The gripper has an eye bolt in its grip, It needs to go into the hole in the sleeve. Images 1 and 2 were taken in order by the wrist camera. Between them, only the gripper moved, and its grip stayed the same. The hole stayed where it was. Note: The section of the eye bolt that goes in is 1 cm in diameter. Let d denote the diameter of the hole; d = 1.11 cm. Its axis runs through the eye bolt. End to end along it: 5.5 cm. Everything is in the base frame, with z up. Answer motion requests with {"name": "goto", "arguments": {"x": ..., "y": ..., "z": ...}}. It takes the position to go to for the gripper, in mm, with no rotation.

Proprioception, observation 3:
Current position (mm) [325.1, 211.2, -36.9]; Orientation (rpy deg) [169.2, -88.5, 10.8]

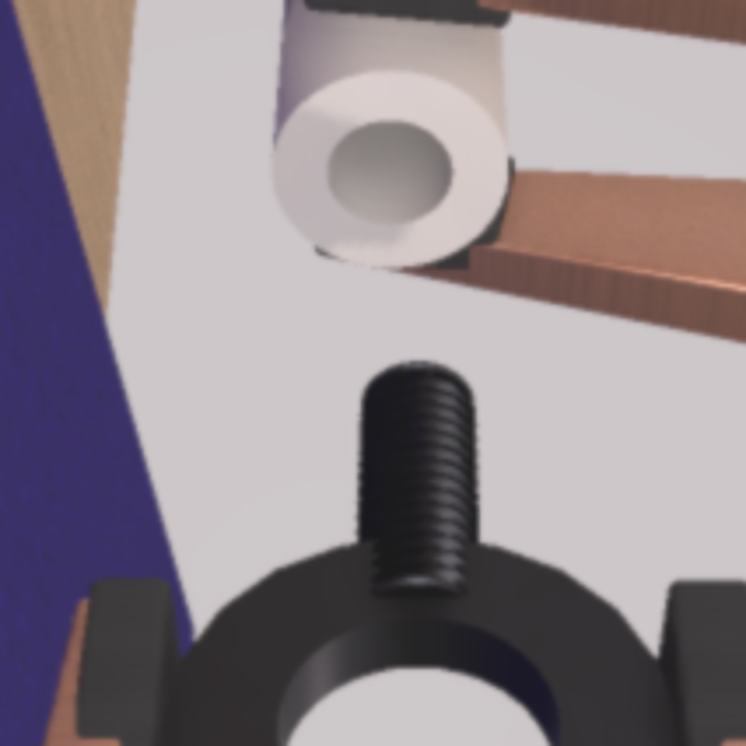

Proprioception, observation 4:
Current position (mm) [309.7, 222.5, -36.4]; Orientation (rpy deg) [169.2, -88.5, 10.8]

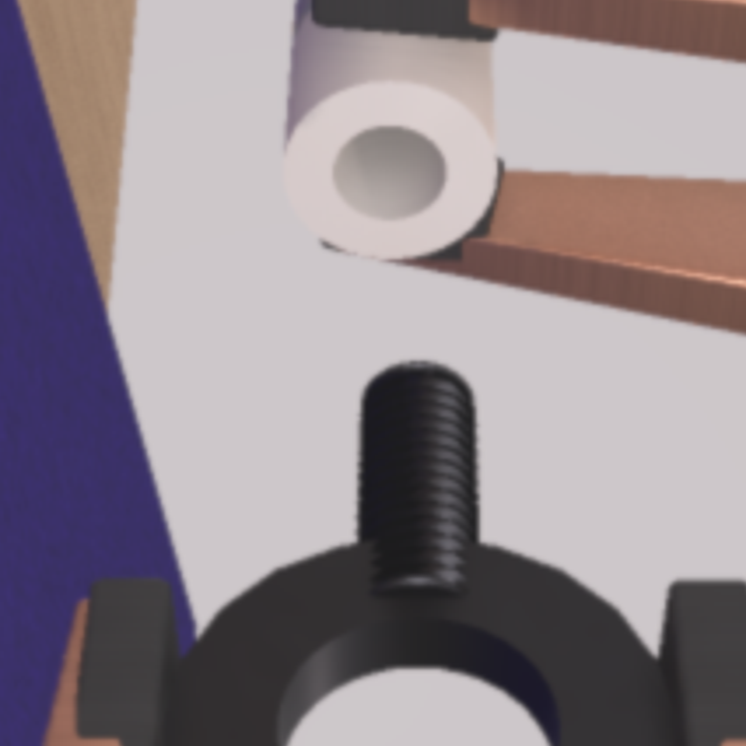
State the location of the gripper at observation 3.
[325.1, 211.2, -36.9]
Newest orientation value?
[169.2, -88.5, 10.8]
